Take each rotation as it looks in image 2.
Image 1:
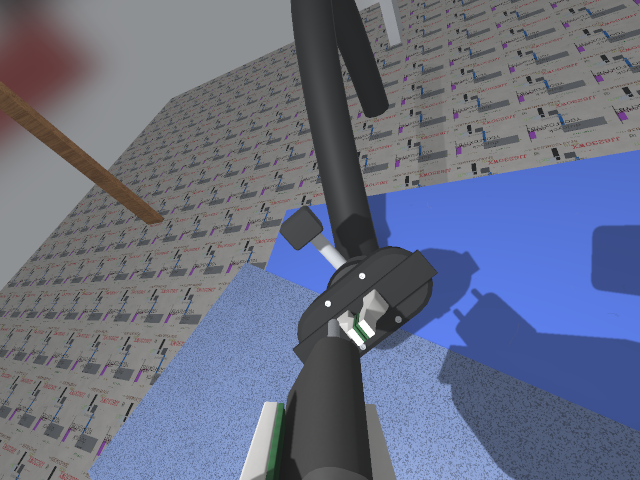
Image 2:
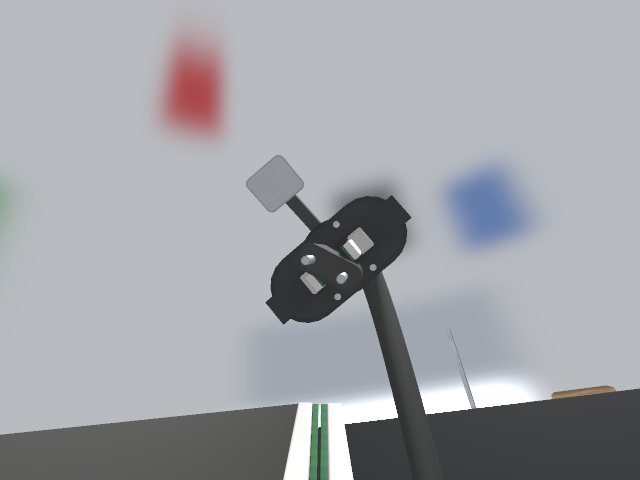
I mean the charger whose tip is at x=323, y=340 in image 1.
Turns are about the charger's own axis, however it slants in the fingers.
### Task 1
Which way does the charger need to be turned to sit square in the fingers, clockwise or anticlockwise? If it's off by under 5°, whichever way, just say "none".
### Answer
Clockwise
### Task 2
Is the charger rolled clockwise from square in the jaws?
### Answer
No
